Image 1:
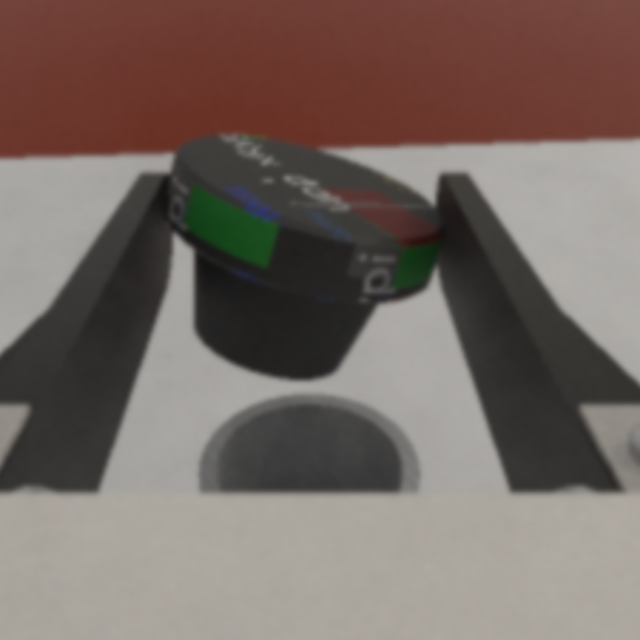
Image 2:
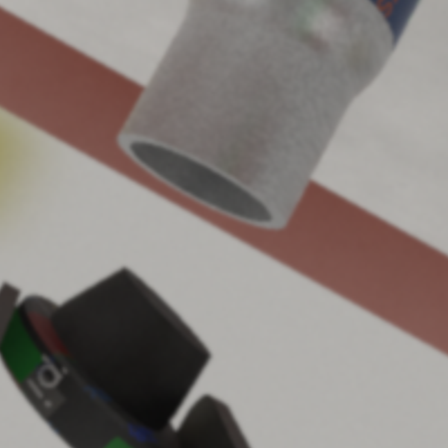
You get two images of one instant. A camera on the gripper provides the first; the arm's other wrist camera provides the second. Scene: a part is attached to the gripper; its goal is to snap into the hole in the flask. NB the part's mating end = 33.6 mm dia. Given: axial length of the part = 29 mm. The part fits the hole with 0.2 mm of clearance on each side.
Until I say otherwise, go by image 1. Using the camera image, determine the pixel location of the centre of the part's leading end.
[268, 339]
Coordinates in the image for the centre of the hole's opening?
[309, 466]
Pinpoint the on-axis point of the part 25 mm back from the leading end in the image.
[306, 204]
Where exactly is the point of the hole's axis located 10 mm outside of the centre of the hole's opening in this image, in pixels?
[309, 421]
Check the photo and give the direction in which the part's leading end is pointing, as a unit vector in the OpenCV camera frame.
[-0.26, 0.95, 0.15]
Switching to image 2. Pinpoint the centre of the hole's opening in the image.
[199, 182]
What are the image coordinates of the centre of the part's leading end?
[167, 311]
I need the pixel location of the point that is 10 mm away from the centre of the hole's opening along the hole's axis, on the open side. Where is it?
[177, 223]
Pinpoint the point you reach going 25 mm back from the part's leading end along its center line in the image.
[84, 392]
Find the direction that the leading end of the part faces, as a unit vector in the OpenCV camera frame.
[0.70, -0.70, -0.09]
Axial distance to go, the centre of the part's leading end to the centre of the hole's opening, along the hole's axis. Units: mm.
27.2 mm
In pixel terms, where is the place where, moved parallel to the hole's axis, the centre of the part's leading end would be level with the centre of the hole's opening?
[228, 199]
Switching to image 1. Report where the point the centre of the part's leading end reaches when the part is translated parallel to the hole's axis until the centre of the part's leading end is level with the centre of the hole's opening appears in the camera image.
[269, 466]
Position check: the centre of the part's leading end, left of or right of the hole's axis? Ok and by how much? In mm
Left, 7.2 mm
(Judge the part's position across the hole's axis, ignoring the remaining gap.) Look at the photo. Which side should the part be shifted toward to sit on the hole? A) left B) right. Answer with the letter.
B
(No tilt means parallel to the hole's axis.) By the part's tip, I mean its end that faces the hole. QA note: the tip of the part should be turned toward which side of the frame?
Right
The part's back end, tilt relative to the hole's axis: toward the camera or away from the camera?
Away
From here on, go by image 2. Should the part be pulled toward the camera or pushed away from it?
pulled
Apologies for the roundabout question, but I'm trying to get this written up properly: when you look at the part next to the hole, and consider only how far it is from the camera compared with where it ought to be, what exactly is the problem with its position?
It's too far from the camera
